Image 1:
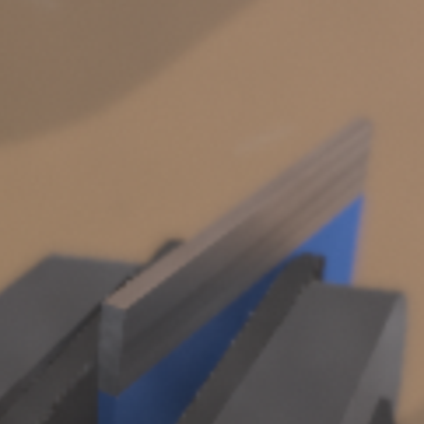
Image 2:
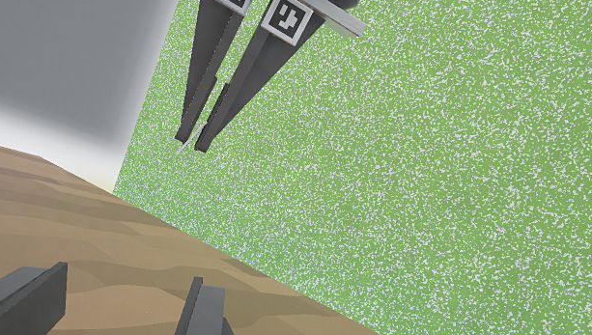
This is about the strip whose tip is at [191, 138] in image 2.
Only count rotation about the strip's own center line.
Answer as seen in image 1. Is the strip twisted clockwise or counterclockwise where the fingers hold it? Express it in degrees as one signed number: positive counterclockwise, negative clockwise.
-17
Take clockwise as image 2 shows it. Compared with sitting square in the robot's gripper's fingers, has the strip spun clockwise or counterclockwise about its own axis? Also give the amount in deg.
Clockwise, 17°
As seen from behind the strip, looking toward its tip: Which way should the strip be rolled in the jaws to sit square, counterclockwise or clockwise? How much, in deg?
Clockwise, 17°
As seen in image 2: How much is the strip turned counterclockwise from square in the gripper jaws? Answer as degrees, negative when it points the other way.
-17
